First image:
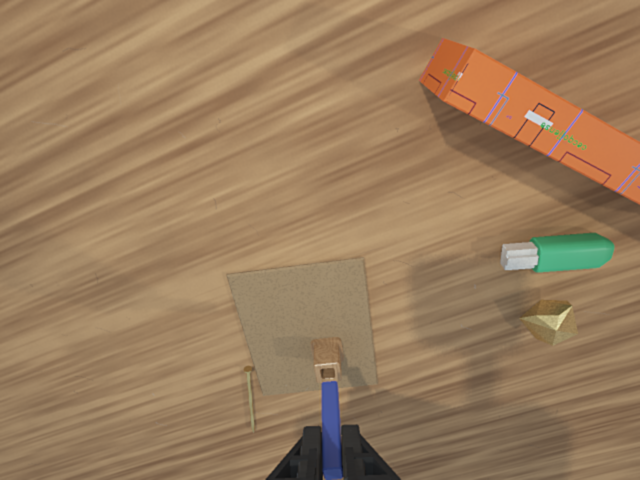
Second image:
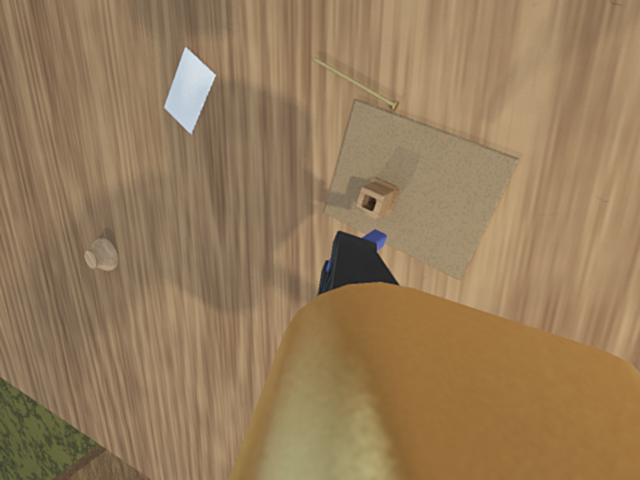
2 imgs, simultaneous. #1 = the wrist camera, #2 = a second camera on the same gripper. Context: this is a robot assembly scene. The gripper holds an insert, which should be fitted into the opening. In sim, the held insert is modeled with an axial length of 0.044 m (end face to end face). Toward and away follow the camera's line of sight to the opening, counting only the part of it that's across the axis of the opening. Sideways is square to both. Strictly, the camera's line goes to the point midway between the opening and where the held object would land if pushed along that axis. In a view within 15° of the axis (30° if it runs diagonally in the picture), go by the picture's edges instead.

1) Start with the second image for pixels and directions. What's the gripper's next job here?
Move the insert 18.4 mm up in the image and 9.3 mm farther from the camera. Then push it straight in.
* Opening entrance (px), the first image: [327, 373]
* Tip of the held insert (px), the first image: [329, 386]
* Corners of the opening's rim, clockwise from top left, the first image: [319, 369], [333, 367], [335, 377], [321, 379]
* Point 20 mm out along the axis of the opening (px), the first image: [328, 402]
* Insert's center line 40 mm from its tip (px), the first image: [332, 465]
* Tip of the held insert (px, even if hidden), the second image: [378, 238]
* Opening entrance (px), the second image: [368, 203]
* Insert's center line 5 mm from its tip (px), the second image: [374, 241]
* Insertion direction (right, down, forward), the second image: [0.52, -0.29, 0.81]
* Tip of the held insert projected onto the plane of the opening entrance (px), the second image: [399, 223]
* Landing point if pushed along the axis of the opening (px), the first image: [328, 345]
